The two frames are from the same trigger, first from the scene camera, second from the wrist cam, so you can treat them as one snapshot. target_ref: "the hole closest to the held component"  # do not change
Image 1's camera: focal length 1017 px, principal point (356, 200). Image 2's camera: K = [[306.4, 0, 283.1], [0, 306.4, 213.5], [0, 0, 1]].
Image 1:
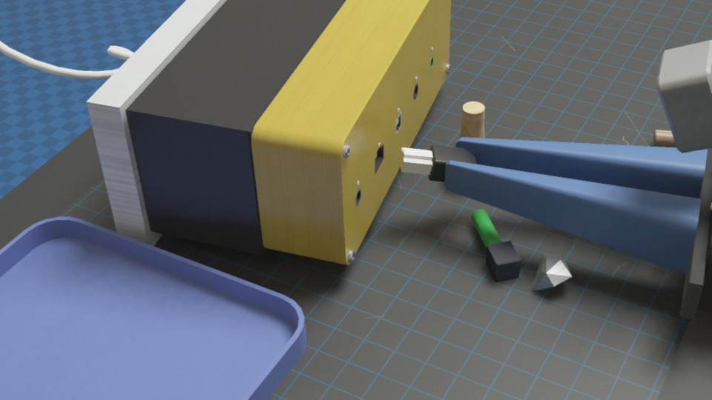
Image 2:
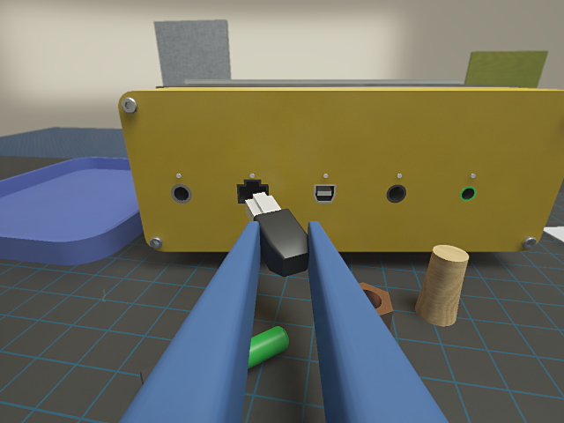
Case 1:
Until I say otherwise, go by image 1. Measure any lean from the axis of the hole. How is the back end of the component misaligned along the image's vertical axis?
Tilted up

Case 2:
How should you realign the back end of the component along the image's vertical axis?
Tilt it down

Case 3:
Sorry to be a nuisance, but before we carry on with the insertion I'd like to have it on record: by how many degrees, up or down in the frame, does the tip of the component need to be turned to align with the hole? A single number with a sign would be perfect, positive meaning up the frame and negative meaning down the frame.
+4°

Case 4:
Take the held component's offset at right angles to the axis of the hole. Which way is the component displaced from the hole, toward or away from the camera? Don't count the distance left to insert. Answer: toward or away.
away

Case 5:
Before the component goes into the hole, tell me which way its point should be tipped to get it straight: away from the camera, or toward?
Away

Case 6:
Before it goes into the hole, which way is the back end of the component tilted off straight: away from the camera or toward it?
The back end is tilted 26° away from the camera.

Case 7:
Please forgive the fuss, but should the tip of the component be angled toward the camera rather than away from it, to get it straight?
No

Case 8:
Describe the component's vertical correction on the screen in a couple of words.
Move it down
